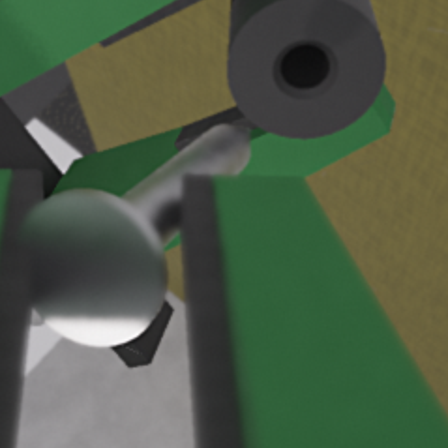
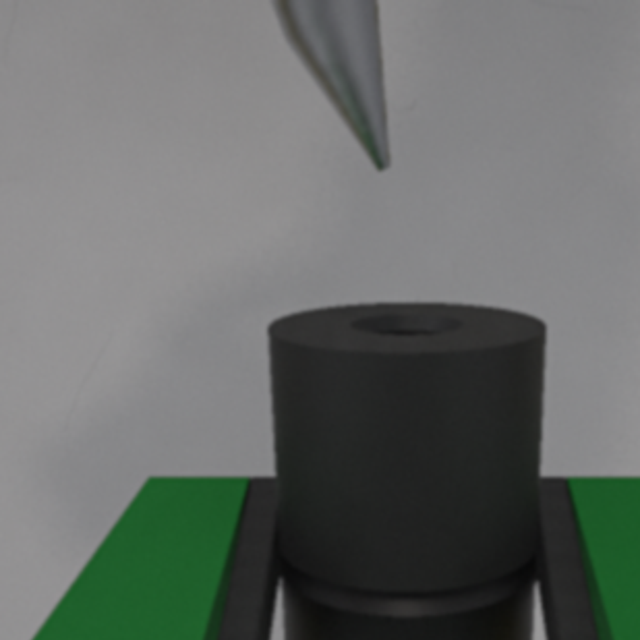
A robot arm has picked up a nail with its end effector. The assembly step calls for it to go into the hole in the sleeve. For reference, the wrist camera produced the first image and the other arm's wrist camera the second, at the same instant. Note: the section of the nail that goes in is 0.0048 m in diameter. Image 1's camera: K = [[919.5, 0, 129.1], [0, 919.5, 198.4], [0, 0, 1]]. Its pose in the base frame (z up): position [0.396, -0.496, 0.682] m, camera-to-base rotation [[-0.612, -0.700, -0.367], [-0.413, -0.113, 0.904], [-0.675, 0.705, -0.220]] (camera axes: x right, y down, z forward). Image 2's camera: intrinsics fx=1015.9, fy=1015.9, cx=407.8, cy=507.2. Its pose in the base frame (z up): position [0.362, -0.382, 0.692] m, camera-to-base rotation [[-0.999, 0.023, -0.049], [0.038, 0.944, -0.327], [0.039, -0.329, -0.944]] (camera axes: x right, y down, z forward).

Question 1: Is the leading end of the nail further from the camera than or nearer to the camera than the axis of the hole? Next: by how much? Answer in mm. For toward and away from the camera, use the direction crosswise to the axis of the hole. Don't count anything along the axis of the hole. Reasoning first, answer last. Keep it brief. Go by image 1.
Image 1: tip at (247, 131), hole at (305, 70)
Image 2: tip at (384, 169), hole at (407, 324)
Let g be the gap along the axis, d the offset away from image 1's camera, and s the offset to the right in image 1
s ≈ -6.3 mm
In image 1 it looks 5.2 mm out along the axis: 0.42 g + 0.91 d + 0.07 s = 5.2
In image 2 it looks 7.9 mm out along the axis: 0.98 g - 0.08 d + 0.16 s = 7.9
Solving: g = 9.2 mm, d = 1.9 mm
Final answer: 1.9 mm further
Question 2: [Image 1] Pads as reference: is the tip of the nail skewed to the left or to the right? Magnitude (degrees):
23 degrees right
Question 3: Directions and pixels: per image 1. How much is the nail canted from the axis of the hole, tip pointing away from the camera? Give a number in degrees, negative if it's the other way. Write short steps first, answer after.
Tip at (247, 131)
30 mm back along its center line: (132, 230)
If it were straight, that would be at (244, 323)
The difference has a component of 81.2 px nearer to the camera
At about 10.95 px/mm, that's 81.2 / 10.95 = 7.4 mm
Its back end leans asin(7.4 / 30) = 14° that way, so its tip points further from the camera
Final answer: 14
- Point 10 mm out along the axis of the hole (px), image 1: (310, 113)
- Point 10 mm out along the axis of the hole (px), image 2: (406, 149)
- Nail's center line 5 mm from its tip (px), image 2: (348, 70)
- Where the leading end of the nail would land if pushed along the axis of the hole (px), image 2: (386, 345)
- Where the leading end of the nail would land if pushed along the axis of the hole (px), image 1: (247, 91)
